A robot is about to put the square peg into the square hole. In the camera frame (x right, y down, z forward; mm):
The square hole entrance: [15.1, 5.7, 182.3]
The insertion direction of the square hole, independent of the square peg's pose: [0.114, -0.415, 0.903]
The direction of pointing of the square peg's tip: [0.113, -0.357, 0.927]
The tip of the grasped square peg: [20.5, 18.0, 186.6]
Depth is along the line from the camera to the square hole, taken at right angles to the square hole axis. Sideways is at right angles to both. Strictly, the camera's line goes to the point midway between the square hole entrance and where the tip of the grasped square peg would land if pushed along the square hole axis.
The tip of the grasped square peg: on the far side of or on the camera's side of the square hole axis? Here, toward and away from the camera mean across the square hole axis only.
Far side
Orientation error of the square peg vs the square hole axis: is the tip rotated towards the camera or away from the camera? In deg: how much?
4 deg away
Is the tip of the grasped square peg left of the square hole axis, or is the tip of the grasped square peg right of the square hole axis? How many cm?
0.56 cm right
